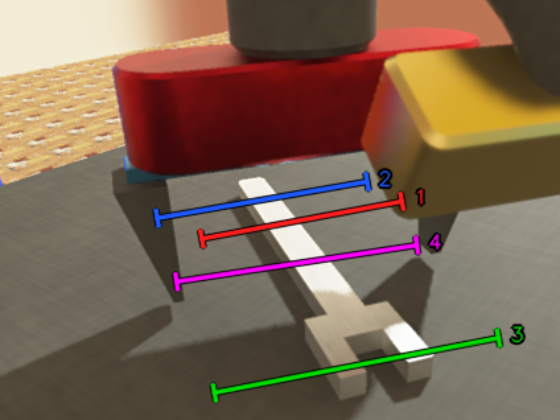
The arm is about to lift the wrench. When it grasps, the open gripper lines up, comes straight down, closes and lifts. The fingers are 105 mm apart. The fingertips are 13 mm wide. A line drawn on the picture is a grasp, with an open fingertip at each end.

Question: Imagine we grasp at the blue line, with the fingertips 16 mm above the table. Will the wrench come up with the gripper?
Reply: No.
